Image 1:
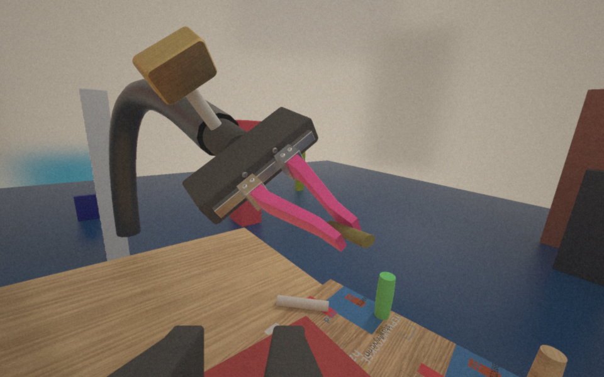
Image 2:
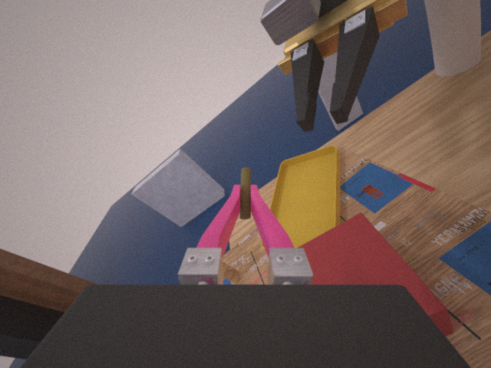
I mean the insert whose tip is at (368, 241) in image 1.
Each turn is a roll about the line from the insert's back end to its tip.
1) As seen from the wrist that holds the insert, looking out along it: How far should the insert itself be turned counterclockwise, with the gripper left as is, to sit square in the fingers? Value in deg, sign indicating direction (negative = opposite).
-8
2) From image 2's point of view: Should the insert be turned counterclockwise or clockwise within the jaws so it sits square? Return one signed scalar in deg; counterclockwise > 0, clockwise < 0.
-8
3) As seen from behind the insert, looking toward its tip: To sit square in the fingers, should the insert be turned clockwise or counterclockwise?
Clockwise
